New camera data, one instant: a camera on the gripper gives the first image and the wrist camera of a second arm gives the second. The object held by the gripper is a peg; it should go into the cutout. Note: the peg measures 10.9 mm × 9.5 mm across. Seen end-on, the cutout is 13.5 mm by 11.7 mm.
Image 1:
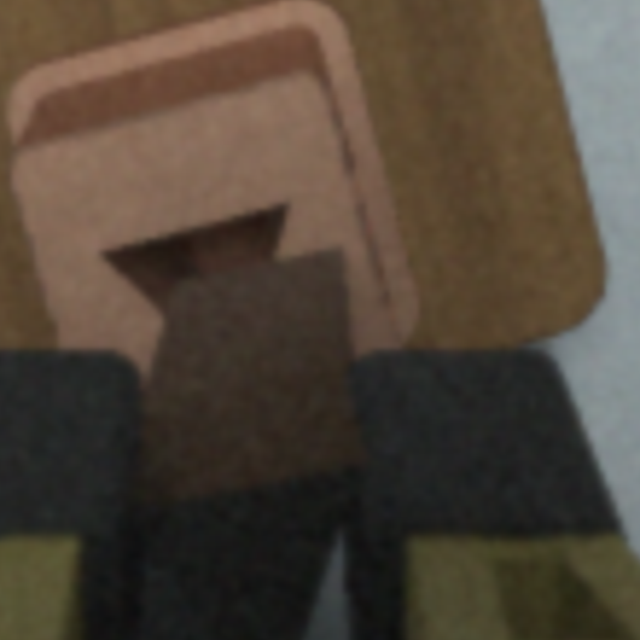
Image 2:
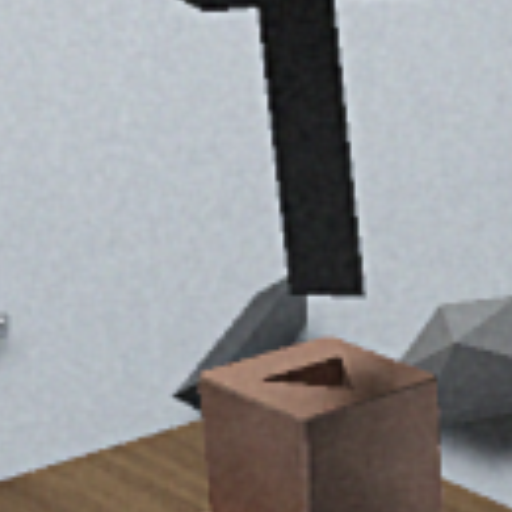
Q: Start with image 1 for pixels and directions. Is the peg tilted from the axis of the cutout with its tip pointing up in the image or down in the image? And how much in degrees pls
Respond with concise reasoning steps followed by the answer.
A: Tip at (270, 311)
50 mm back along its center line: (254, 532)
If it were straight, that would be at (275, 610)
The difference has a component of 77.1 px up in the image
At about 21.16 px/mm, that's 77.1 / 21.16 = 3.6 mm
Its rear end leans asin(3.6 / 50) = 4° that way, so its tip points down in the image
Answer: Down, 4°
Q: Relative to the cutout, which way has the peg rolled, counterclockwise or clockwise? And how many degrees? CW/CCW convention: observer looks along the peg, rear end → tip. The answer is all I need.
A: Clockwise, 3°
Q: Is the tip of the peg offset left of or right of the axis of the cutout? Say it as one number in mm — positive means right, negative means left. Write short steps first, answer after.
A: Tip at (270, 311), cutout at (209, 281)
Gap along the axis ≈ 10.7 mm
Pushed straight in, it lands at (269, 269)
Its miss has a component of 60.0 px right
Scale that way ≈ 14.87 px/mm
Offset = 60.0 / 14.87 = 4.0 mm
Answer: 4.0
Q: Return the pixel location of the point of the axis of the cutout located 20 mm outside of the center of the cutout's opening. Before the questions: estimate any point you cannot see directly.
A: (203, 366)
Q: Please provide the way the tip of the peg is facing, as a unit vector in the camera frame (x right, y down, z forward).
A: [0.02, -0.09, 1.00]
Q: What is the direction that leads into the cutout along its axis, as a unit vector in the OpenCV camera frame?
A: [0.01, -0.16, 0.99]
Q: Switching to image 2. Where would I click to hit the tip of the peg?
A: (338, 289)
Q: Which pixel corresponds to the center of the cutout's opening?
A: (316, 374)
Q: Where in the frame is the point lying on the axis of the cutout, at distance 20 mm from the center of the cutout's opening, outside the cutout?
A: (306, 226)
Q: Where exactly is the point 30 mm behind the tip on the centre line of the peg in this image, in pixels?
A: (313, 58)
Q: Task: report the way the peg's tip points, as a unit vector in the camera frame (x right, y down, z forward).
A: [0.08, 0.96, 0.28]
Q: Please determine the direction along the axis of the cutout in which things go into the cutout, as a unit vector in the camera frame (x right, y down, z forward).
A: [0.03, 0.94, 0.33]
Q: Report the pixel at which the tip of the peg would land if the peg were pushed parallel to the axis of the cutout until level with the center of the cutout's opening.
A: (343, 367)
